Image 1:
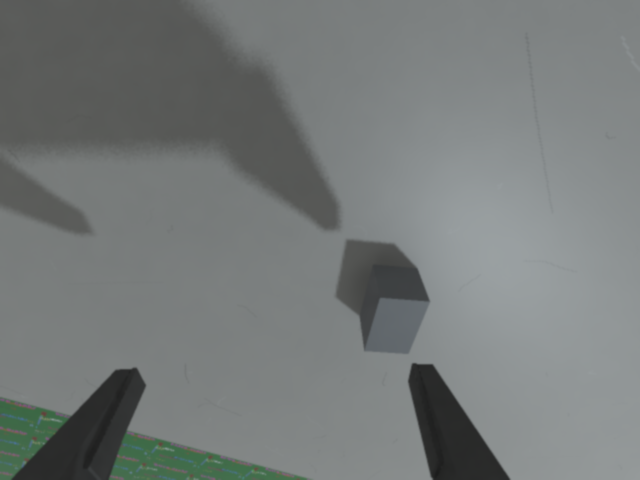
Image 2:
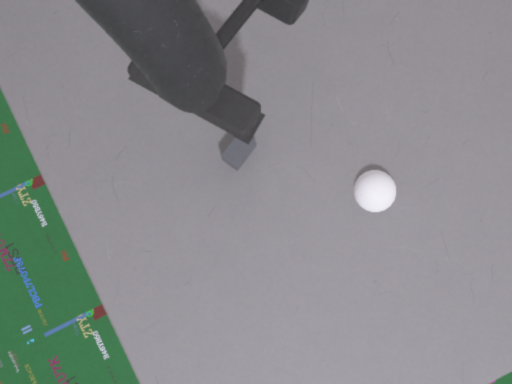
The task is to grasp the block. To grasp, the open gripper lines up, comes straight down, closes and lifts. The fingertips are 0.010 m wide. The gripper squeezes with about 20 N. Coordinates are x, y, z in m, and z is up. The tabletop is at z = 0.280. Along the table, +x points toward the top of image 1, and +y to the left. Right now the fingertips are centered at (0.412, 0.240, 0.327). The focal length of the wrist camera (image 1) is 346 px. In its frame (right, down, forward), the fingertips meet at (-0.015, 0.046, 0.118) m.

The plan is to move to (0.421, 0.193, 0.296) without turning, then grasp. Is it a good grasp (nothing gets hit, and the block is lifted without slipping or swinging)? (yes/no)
yes
